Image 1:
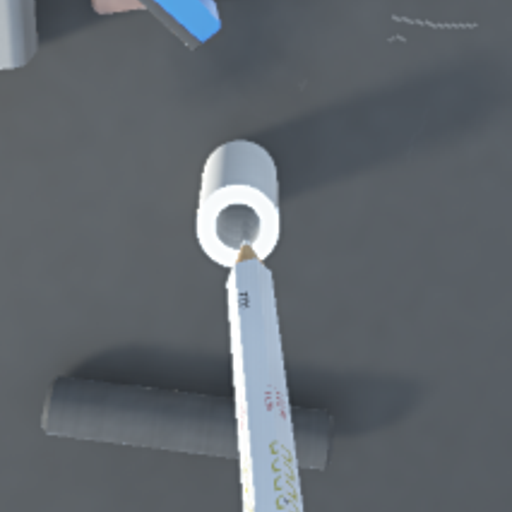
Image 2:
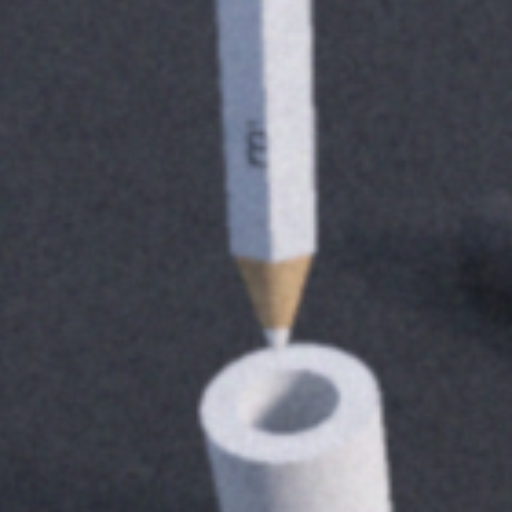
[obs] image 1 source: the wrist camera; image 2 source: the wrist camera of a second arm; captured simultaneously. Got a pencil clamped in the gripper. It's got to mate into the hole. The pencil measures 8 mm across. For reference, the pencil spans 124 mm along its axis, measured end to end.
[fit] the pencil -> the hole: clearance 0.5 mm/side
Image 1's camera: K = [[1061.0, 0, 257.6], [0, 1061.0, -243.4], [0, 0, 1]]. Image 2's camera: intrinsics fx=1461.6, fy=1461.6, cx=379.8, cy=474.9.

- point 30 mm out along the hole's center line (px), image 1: [234, 305]
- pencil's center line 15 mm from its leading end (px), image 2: [271, 186]
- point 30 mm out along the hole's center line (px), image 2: [243, 97]

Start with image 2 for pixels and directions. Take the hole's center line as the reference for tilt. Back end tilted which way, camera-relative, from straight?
Away from the camera.

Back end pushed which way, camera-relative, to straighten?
Toward the camera.
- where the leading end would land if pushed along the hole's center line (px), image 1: [245, 230]
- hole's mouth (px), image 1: [237, 226]
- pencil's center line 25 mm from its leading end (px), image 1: [255, 339]
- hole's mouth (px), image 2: [289, 401]
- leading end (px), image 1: [245, 241]
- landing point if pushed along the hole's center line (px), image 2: [283, 390]

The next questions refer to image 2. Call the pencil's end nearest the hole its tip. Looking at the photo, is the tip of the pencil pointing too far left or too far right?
It's pointing too far left.
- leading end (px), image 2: [277, 350]

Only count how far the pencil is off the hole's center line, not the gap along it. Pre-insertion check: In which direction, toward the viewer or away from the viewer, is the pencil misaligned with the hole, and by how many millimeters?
Away from the viewer, 2 mm

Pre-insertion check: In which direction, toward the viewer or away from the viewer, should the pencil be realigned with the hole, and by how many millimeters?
Toward the viewer, 2 mm
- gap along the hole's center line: 5 mm
